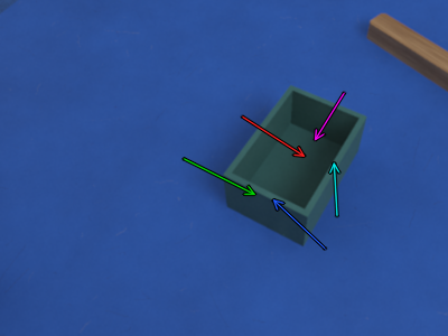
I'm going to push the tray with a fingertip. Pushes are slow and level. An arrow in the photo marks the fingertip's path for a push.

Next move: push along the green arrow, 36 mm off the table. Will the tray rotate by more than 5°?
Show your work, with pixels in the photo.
The push goes from (183, 158) to (254, 194).
In the photo, it goes mostly right.
The center of mass is at (296, 165). Projected to the push's height, it's at (297, 148).
The push's line passes below the center of mass.
Pushing right, below the center of mass, turns it counterclockwise.
Answer: Yes
